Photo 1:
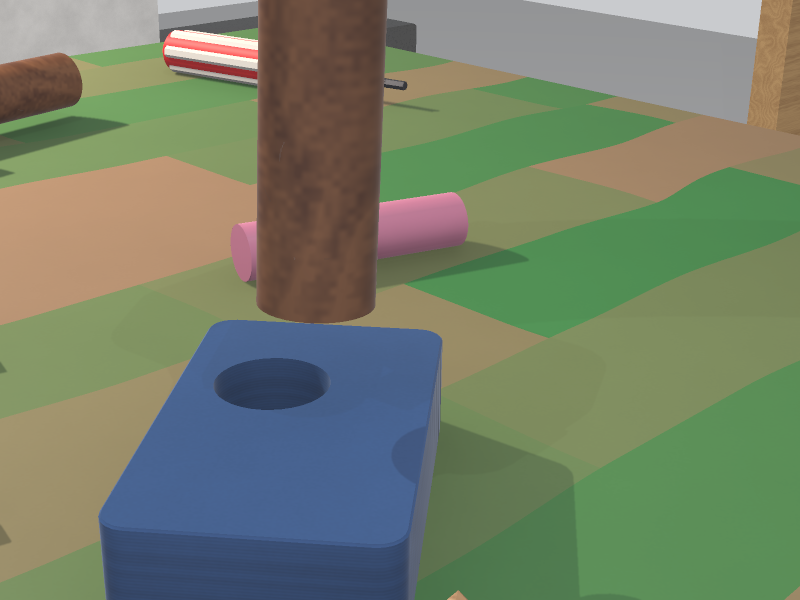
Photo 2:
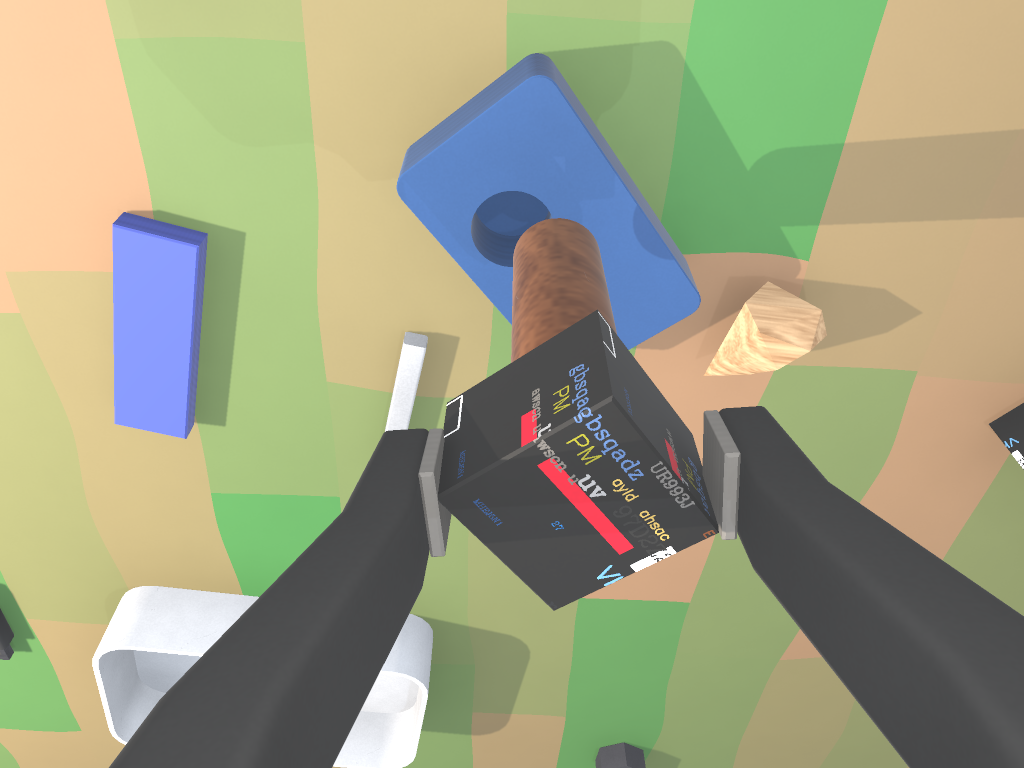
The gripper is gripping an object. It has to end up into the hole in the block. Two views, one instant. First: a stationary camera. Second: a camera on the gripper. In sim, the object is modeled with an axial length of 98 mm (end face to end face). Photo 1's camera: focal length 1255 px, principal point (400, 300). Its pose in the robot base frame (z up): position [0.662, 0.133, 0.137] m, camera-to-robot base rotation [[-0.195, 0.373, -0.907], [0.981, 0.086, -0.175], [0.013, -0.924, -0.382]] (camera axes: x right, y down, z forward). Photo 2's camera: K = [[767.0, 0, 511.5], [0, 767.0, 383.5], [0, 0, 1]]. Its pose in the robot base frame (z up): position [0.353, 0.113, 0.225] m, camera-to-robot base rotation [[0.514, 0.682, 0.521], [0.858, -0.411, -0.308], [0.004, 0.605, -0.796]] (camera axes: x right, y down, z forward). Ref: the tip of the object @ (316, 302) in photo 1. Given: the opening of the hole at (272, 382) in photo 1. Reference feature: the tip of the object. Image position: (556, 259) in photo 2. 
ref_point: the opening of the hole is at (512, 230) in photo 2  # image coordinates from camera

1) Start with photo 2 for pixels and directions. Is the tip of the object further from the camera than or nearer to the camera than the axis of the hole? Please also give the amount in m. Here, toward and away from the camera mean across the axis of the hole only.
0.0007 m nearer
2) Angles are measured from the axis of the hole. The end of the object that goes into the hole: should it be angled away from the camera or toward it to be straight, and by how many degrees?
Toward the camera, 4°
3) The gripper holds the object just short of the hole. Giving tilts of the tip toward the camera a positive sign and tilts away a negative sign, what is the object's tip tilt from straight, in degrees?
-4°
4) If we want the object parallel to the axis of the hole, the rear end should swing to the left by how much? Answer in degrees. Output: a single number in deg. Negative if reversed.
-1
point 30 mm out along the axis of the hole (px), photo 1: (268, 245)
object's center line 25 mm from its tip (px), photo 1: (319, 177)
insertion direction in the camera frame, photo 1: [-0.01, 0.92, 0.38]
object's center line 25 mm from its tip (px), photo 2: (560, 303)
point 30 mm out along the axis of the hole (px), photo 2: (513, 281)
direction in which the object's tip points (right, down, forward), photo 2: [0.01, -0.56, 0.83]
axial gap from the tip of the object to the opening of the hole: 0.0208 m
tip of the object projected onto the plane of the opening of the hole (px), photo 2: (553, 225)
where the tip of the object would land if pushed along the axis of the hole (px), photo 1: (317, 398)
